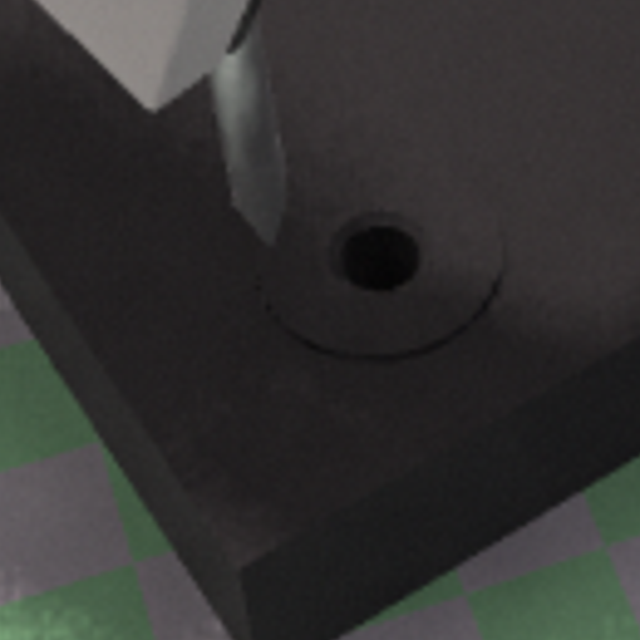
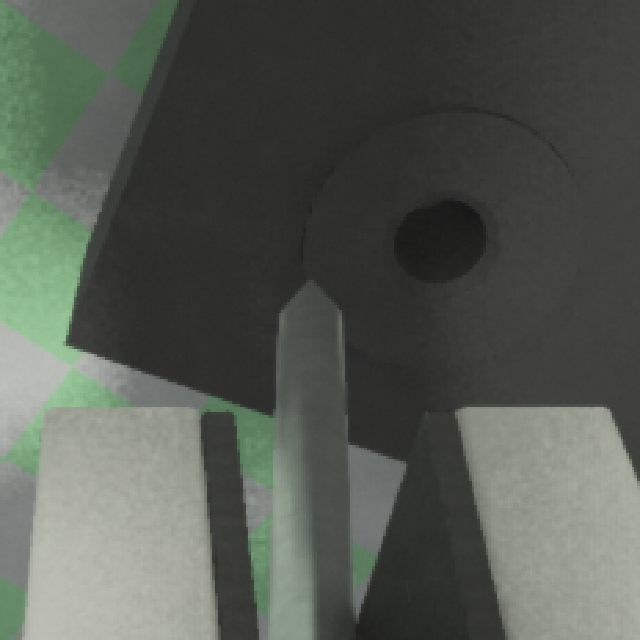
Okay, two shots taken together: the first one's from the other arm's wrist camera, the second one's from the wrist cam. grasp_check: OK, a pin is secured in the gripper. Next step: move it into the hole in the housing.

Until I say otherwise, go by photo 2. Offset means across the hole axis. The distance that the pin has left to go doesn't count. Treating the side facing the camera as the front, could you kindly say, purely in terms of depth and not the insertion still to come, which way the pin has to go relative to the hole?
Toward the back
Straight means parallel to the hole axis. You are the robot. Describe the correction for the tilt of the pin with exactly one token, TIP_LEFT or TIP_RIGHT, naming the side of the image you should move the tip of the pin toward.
TIP_LEFT
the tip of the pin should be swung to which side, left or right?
left
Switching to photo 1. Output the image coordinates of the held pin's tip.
(270, 242)
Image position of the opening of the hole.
(379, 252)
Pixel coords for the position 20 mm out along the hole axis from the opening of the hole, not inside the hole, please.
(364, 99)
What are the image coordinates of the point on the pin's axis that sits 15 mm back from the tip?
(247, 125)
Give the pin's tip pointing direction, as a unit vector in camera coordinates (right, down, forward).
[-0.03, 0.62, 0.78]
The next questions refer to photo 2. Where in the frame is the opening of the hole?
(441, 246)
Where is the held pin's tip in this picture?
(310, 284)
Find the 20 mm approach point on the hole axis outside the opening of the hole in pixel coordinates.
(474, 368)
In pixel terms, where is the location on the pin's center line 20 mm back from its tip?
(310, 427)
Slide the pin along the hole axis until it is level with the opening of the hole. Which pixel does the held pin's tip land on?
(304, 222)
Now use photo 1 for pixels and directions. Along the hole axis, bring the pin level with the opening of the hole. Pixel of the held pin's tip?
(282, 324)
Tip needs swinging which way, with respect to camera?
Toward the camera.
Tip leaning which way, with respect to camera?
Away from the camera.
